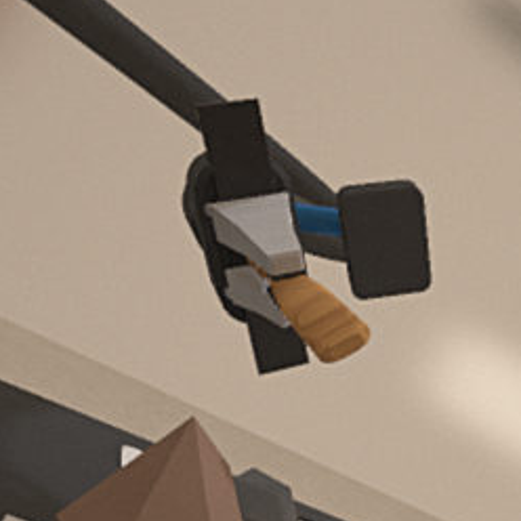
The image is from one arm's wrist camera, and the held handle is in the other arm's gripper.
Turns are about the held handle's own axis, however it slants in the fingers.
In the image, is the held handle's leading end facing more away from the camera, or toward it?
toward
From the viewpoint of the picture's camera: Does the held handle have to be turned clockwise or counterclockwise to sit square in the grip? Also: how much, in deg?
17 deg clockwise
